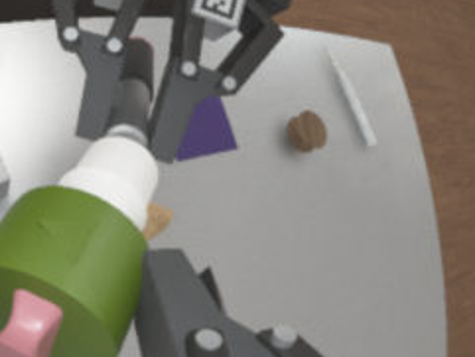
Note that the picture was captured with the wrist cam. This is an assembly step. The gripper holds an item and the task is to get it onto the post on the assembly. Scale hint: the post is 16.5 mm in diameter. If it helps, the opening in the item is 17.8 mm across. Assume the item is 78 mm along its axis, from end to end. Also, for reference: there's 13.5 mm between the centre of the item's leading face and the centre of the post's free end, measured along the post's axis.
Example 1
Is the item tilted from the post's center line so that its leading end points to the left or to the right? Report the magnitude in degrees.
right, 13 deg

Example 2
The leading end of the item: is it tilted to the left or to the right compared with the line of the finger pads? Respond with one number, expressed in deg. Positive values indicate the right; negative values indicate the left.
25

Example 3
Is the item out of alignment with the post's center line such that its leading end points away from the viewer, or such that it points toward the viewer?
toward

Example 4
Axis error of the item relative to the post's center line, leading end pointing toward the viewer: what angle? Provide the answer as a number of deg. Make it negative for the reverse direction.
5

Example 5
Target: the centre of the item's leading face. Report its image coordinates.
[121, 169]

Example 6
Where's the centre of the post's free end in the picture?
[124, 148]

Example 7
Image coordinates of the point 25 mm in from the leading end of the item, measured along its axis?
[94, 217]

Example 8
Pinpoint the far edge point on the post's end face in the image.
[122, 163]

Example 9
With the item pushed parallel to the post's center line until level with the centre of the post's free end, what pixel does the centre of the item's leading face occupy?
[124, 148]

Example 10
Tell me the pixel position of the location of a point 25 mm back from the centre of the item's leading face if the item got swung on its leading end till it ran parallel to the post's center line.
[114, 216]
